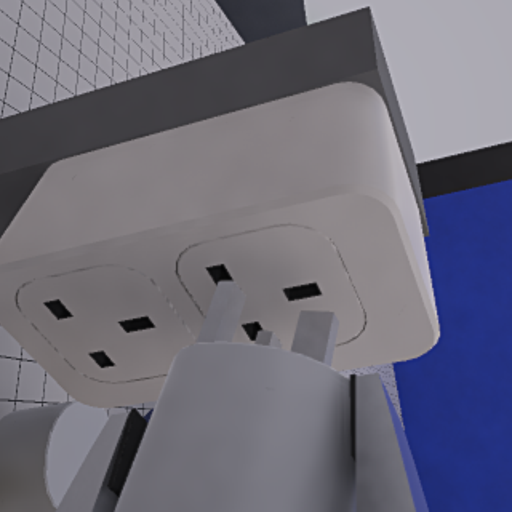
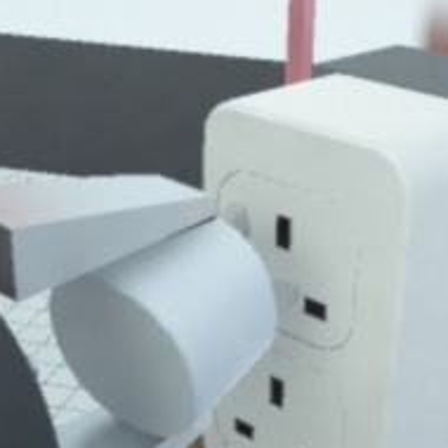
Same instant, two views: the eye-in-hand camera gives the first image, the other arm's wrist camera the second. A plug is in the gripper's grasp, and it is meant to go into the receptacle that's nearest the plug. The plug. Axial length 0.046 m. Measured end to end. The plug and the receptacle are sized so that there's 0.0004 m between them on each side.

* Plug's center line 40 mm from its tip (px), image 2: [138, 343]

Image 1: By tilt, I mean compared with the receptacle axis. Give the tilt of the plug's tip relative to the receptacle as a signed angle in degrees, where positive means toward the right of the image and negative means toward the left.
+9°

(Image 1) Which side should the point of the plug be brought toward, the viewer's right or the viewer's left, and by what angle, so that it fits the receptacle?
The viewer's left, 9°

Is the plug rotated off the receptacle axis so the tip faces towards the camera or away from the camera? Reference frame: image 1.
Towards
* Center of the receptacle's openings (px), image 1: [273, 297]
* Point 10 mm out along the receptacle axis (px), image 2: [255, 273]
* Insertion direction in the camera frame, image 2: [0.61, -0.28, 0.74]
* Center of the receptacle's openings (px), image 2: [282, 260]
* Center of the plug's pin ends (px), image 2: [247, 243]
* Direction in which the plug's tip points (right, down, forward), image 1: [0.22, -0.69, 0.69]
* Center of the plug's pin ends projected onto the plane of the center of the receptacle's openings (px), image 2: [271, 233]
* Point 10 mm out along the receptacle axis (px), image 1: [269, 332]

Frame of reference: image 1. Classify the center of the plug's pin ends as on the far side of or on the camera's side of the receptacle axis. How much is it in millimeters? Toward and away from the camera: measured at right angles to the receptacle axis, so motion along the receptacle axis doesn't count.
Camera's side, 6.0 mm

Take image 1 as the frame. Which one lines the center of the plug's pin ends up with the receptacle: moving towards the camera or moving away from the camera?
Away
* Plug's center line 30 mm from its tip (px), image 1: [252, 457]
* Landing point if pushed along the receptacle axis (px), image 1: [292, 282]
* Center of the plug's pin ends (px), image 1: [289, 313]

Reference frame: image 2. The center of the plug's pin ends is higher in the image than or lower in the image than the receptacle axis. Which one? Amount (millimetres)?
Higher, 7.3 mm

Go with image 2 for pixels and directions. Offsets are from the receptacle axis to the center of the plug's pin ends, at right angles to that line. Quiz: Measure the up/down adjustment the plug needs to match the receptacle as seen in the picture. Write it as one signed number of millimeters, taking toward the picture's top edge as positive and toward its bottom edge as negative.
-7.3 mm
